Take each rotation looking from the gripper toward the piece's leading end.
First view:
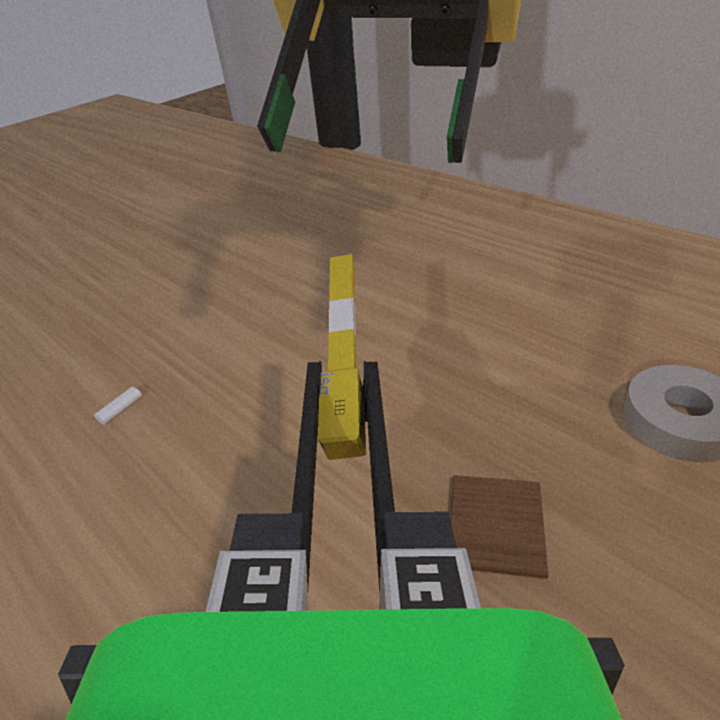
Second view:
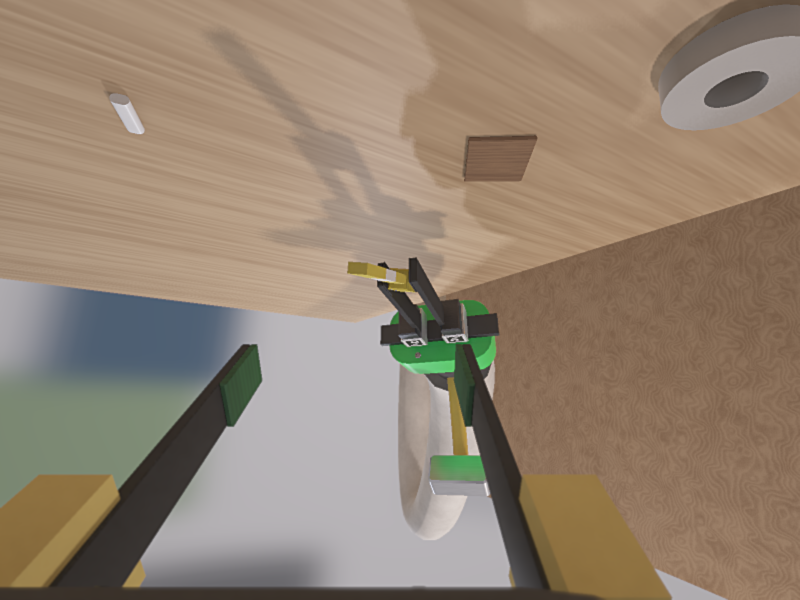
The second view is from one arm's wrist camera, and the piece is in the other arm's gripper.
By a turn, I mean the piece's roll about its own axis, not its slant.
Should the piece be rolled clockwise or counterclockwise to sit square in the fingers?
clockwise
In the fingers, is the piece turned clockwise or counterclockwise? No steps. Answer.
counterclockwise
